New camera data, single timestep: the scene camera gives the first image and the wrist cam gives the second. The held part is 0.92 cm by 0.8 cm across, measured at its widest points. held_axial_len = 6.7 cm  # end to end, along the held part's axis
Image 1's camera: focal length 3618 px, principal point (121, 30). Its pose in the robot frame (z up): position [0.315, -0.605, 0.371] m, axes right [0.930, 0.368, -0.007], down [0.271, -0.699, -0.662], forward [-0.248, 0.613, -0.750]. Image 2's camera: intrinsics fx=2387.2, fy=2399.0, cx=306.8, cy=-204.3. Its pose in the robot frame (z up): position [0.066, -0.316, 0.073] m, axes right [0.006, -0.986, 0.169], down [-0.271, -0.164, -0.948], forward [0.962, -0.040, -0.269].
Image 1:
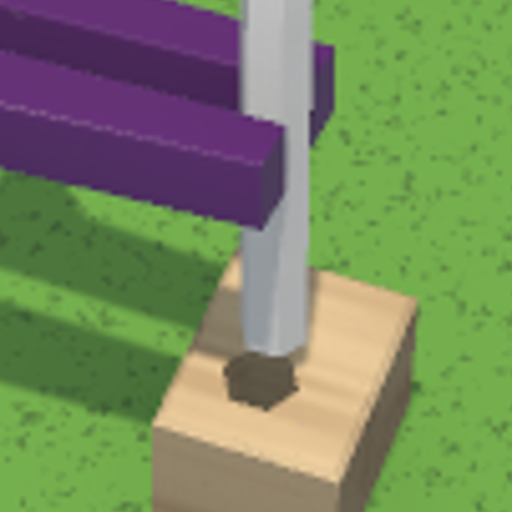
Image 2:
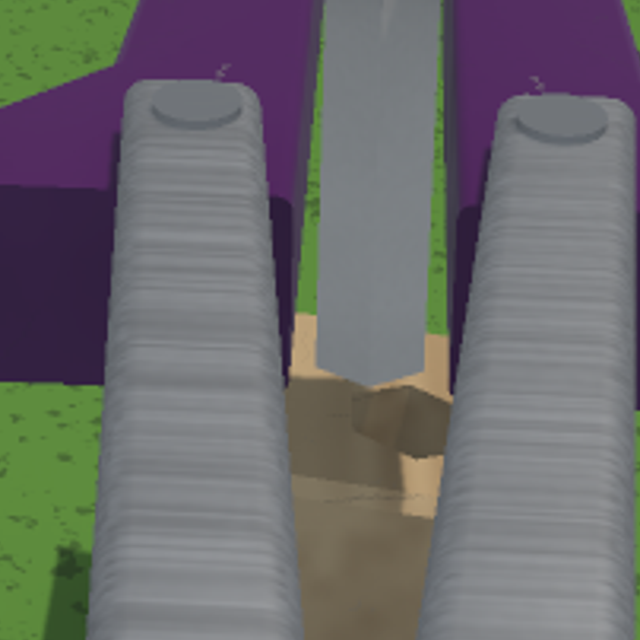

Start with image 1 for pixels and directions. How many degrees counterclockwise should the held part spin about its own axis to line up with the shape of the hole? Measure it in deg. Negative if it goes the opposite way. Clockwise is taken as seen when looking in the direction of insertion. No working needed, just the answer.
+2
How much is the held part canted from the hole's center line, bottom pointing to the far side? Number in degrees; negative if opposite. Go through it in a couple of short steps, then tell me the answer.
If it were straight, the held part would be seen about 37° from end-on
It's seen about 46° from end-on
Its top leans 46 - 37 = 9° to the far side, so its bottom points to the near side
Answer: -9
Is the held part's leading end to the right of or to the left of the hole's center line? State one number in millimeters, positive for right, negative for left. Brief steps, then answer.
Bottom at (273, 333), hole at (260, 379)
Gap along the axis ≈ 5.0 mm
Pushed straight in, it lands at (272, 355)
Its miss has a component of 11.4 px right
Scale that way ≈ 7.57 px/mm
Offset = 11.4 / 7.57 = 1.5 mm
Answer: +1.5
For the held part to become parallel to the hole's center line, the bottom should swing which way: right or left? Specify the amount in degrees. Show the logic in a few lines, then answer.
Bottom at (273, 333)
50 mm back along its center line: (276, 43)
If it were straight, that would be at (283, 89)
The difference has a component of 8.7 px left
At about 8.21 px/mm, that's 8.7 / 8.21 = 1.1 mm
Its top leans asin(1.1 / 50) = 1° that way, so its bottom points right
Answer: 1 degree left
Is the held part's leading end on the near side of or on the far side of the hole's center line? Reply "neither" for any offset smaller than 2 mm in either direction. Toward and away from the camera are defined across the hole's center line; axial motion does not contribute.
Far side
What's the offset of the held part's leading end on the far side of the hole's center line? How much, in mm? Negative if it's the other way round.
+3.9
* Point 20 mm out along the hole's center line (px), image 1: (263, 287)
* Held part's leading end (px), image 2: (370, 352)
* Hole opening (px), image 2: (412, 421)
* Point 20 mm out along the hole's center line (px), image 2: (462, 178)
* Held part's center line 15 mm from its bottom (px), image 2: (376, 172)
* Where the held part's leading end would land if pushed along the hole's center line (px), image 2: (358, 411)
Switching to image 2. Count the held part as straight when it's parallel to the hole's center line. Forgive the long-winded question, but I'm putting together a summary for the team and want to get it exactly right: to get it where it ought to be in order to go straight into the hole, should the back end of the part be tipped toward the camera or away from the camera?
Away
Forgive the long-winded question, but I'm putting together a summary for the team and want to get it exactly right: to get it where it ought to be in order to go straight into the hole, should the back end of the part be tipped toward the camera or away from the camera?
Away
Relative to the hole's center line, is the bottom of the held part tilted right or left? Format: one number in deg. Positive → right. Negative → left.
+8
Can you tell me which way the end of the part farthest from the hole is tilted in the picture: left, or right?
Left
